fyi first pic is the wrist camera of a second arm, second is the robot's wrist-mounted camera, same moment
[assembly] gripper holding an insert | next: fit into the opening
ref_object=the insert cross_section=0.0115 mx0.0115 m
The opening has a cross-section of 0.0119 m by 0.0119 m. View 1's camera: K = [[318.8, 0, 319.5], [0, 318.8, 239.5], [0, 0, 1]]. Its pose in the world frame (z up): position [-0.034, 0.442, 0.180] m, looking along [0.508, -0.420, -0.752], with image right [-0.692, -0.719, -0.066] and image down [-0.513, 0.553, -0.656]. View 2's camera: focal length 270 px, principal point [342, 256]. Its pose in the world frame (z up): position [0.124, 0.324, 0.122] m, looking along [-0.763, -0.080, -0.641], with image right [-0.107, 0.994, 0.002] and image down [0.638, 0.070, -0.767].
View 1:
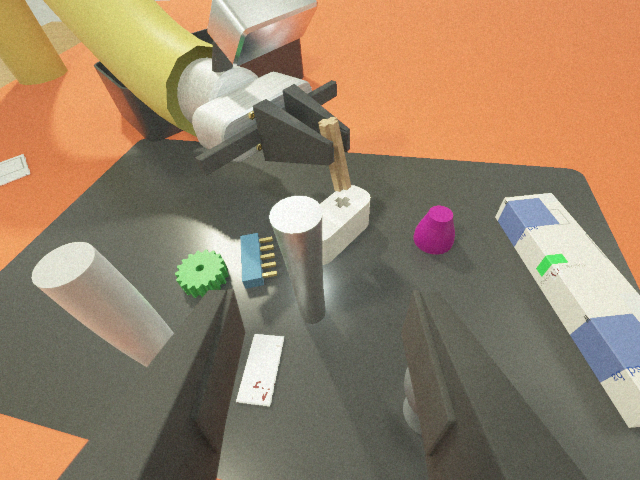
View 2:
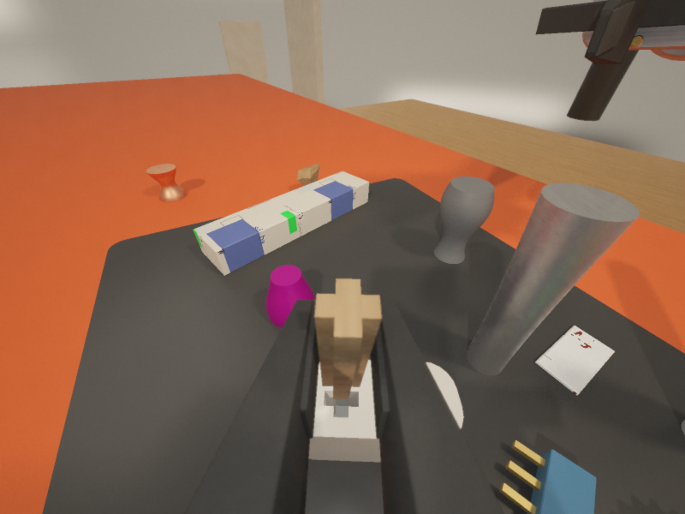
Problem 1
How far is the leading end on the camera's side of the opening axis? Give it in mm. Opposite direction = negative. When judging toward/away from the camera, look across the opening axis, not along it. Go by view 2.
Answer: -0.1
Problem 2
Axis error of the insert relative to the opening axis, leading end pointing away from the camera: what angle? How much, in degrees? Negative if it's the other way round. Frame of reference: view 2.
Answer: 11
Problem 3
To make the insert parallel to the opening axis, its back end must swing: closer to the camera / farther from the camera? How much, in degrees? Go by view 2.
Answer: farther, 11°
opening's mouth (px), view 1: [342, 202]
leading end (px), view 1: [342, 186]
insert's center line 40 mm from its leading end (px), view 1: [330, 131]
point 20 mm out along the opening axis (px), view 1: [342, 179]
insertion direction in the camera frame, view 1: [0.07, 0.66, 0.75]
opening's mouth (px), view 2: [341, 398]
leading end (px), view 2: [341, 378]
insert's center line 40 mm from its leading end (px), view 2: [346, 321]
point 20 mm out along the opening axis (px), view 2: [341, 369]
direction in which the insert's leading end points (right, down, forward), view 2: [-0.03, 0.63, 0.78]
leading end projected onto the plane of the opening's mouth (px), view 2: [341, 398]
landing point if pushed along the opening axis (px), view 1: [342, 202]
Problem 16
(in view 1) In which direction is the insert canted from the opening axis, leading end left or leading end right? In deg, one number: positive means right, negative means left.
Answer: 10
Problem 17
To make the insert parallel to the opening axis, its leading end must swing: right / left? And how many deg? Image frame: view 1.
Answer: left, 10°
